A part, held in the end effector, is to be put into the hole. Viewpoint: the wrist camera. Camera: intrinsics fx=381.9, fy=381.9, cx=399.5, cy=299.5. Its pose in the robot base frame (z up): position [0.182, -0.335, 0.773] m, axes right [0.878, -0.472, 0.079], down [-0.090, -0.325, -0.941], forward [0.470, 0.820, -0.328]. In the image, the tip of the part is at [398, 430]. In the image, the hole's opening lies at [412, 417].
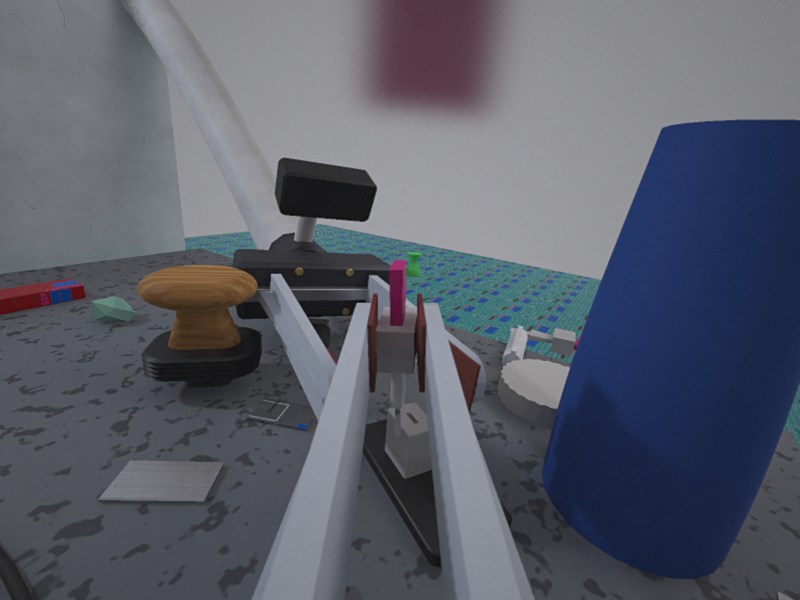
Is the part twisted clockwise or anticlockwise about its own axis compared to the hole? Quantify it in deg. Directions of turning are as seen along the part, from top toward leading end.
34° clockwise
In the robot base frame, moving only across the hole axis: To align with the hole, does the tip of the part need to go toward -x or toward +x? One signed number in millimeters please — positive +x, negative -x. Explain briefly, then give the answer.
Move to the right ≈ 5.2 mm, along [0.84, -0.54, 0.00]
Move away from the viewer ≈ 9.6 mm, along [0.54, 0.84, 0.00]
x: 5.2 × 0.84 + 9.6 × 0.54 = 9.6 mm
Answer: +9.6
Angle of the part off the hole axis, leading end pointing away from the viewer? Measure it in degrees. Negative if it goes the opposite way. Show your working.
If it were straight, the part would be seen about 52° from end-on
It's seen about 50° from end-on
Its top leans 52 - 50 = 2° toward the viewer, so its leading end points away from the viewer
Answer: +2
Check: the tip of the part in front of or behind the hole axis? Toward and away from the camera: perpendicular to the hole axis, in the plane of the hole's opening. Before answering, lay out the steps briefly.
Leading end at [398, 430], hole at [412, 417]
Gap along the axis ≈ 0.4 mm
Pushed straight in, it lands at [398, 431]
Its miss has a component of 14.6 px toward the viewer
Scale that way ≈ 1.52 px/mm
Offset = 14.6 / 1.52 = 9.6 mm
Answer: In front
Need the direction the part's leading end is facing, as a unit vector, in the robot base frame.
[0.09, 0.00, -1.00]
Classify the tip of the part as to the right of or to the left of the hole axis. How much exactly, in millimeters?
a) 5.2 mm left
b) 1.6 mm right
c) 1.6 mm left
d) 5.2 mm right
a
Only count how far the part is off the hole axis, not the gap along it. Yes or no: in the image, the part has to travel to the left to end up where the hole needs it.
No
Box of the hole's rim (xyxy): [405, 412, 418, 423]
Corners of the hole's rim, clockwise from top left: [405, 413], [409, 412], [418, 422], [414, 423]
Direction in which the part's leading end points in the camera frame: [0.00, 0.93, 0.37]
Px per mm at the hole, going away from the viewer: 1.4
